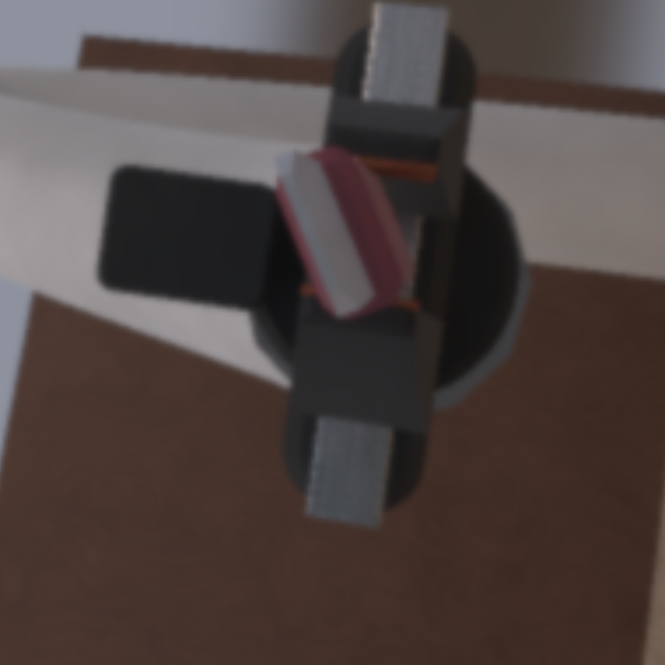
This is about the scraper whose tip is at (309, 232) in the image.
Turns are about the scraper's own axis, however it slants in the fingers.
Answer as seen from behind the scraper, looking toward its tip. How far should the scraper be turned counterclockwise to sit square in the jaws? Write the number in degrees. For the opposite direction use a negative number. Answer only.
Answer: 30

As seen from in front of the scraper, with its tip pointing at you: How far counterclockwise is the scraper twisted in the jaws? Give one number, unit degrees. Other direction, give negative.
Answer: 30
